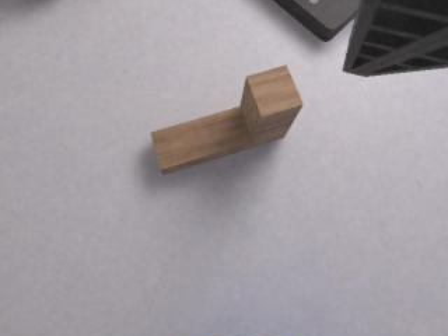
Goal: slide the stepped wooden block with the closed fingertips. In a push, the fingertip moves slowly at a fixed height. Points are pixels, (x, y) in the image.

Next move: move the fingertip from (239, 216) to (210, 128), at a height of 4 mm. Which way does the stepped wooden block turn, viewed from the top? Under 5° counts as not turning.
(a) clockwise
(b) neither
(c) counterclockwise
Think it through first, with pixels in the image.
In the image, it goes mostly up.
The center of mass is at (240, 122). Projected to the push's height, it's at (238, 131).
The push's line passes left of the center of mass.
Pushing up, left of the center of mass, turns it clockwise.
Answer: a
